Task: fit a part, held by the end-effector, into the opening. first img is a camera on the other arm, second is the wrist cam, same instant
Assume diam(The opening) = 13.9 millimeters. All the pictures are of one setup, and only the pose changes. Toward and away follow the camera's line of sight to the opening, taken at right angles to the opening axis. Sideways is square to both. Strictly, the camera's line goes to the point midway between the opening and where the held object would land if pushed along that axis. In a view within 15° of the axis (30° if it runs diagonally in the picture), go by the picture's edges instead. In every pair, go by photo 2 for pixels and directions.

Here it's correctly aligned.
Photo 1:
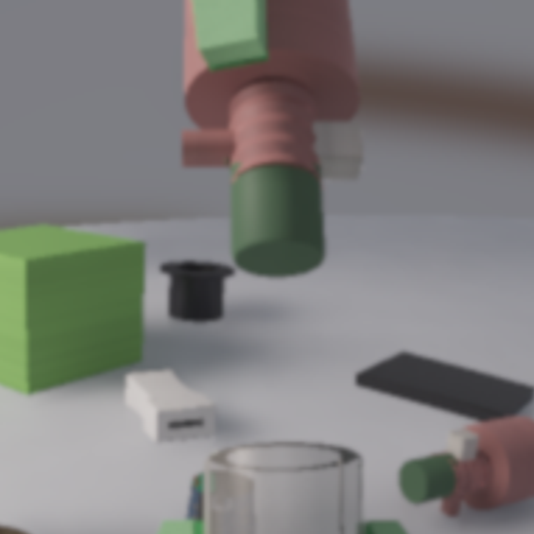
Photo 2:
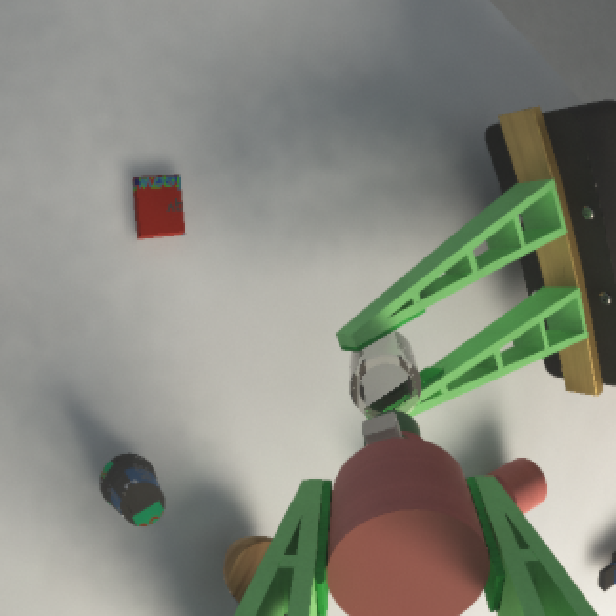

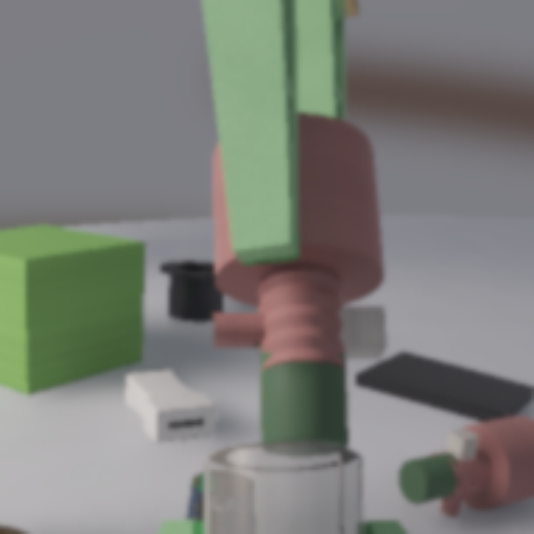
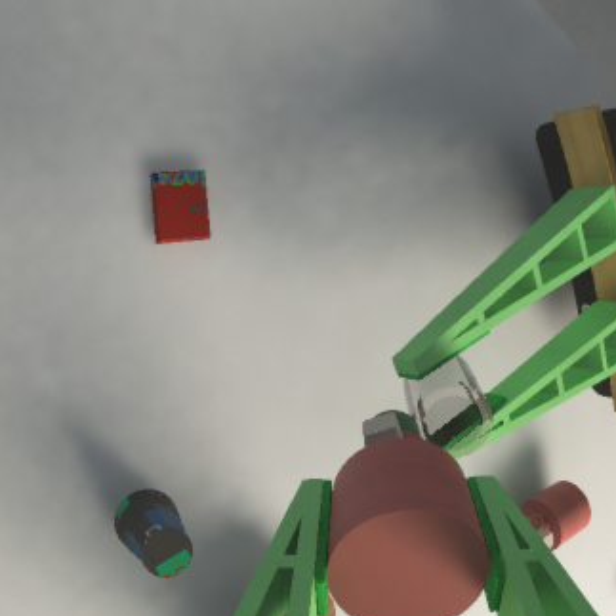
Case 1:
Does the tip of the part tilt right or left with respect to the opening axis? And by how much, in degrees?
0°

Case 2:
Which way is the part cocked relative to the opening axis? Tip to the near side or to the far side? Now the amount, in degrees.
0°
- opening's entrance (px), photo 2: (452, 424)
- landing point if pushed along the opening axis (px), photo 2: (391, 426)
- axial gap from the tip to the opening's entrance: 0.004 m

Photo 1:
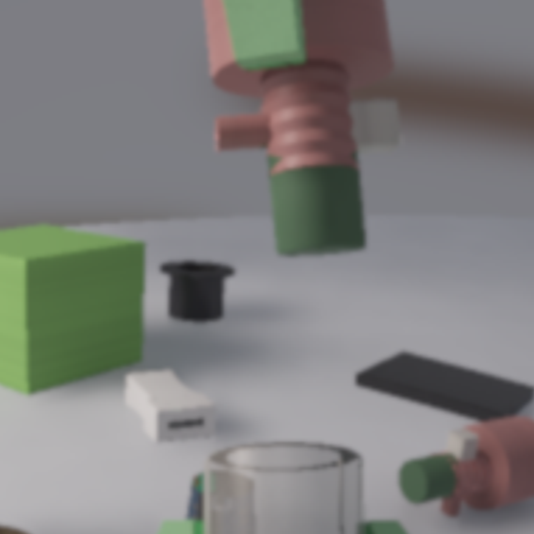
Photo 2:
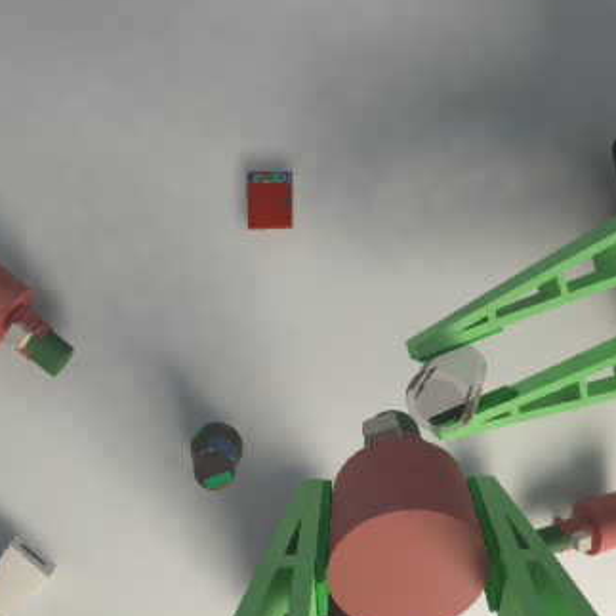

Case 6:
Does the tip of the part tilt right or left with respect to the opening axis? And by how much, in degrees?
left, 18°

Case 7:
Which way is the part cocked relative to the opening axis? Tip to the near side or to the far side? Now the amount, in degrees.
far side, 10°
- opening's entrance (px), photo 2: (439, 403)
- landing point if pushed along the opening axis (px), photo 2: (423, 384)
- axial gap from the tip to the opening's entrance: 0.029 m
